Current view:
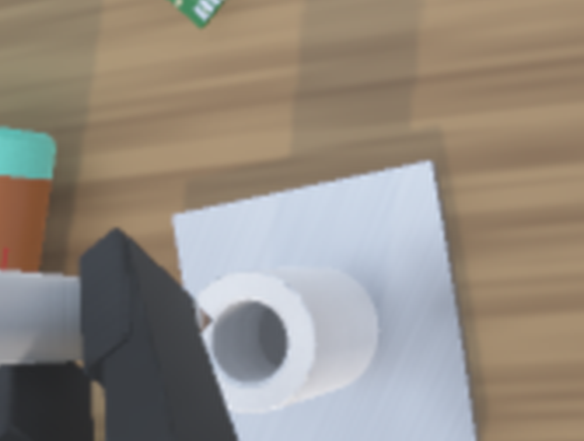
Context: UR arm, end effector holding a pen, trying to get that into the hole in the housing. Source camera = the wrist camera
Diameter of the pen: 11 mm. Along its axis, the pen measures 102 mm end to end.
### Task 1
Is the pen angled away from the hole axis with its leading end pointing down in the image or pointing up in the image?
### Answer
down
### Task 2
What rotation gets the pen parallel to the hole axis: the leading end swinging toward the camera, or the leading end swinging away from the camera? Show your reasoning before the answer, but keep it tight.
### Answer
Leading end at (209, 320)
50 mm back along its center line: (75, 318)
If it were straight, that would be at (51, 340)
The difference has a component of 26.5 px toward the camera
At about 6.5 px/mm, that's 26.5 / 6.5 = 4.1 mm
Its rear end leans asin(4.1 / 50) = 5° that way, so its leading end points away from the camera
Answer: toward
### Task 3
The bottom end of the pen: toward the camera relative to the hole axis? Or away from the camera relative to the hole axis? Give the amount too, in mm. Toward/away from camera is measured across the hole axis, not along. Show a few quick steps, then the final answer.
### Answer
Leading end at (209, 320), hole at (247, 342)
Gap along the axis ≈ 8.9 mm
Pushed straight in, it lands at (230, 317)
Its miss has a component of 12.4 px away from the camera
Scale that way ≈ 5.28 px/mm
Offset = 12.4 / 5.28 = 2.3 mm
Answer: away, 2.3 mm
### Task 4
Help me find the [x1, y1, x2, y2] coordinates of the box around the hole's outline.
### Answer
[209, 300, 286, 384]
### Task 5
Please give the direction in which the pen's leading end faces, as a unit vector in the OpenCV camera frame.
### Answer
[0.46, 0.04, 0.89]
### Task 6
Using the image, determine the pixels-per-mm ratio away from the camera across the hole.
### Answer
5.3
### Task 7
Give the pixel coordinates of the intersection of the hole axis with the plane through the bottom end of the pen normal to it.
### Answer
(226, 345)
